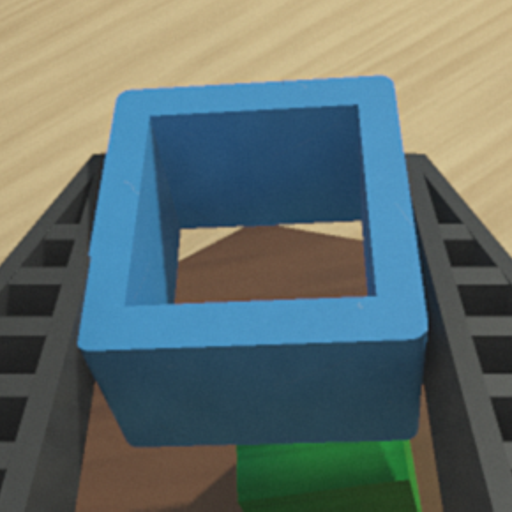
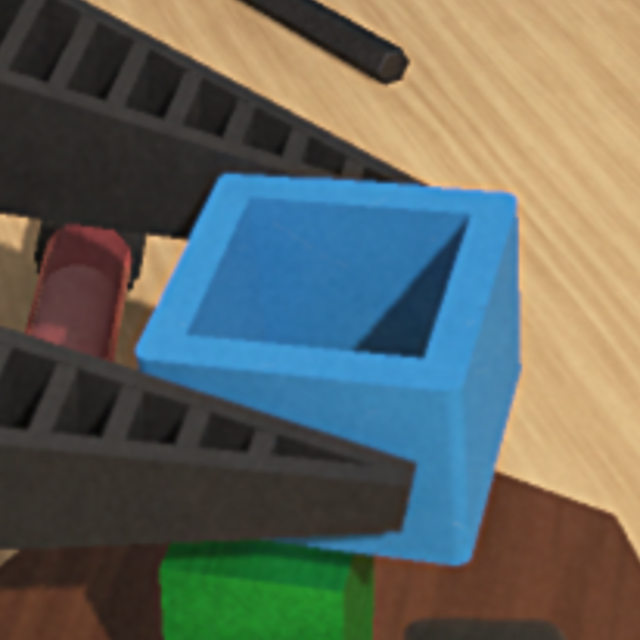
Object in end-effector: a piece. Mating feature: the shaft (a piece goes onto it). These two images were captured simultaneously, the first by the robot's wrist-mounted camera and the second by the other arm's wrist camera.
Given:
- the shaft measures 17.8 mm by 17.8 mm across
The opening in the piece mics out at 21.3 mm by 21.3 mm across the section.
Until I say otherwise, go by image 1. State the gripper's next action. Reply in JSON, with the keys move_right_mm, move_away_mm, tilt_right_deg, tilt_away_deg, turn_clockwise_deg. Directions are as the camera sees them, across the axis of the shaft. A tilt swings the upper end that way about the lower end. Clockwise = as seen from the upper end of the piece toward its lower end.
{"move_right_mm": 0.7, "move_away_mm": -7.7, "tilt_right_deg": -6, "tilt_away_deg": 4, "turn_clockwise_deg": -3}
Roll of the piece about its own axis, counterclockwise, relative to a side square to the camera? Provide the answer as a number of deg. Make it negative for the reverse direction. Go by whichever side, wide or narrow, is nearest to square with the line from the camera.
-9
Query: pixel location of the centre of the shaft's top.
x=314, y=405
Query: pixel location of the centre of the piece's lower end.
x=270, y=308
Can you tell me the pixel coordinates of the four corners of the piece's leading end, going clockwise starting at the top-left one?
x=152, y=204, x=390, y=193, x=420, y=441, x=123, y=449
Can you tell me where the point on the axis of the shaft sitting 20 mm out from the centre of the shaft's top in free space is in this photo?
x=278, y=308
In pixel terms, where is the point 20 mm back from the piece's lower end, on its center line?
x=252, y=201
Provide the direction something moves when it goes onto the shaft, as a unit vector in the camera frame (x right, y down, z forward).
[0.21, 0.73, 0.65]
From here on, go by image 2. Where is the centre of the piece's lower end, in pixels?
x=347, y=443
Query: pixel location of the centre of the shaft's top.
x=269, y=523
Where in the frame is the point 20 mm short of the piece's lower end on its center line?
x=332, y=279
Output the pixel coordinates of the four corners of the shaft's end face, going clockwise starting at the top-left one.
x=202, y=461, x=374, y=481, x=343, y=592, x=159, y=568
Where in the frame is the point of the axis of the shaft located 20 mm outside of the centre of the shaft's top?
x=265, y=353
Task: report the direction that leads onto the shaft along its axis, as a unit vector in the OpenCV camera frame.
[0.06, 0.85, 0.52]
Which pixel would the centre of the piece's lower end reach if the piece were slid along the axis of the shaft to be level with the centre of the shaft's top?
x=347, y=515
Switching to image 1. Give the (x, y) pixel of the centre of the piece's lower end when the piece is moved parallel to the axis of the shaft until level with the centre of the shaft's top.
x=285, y=348
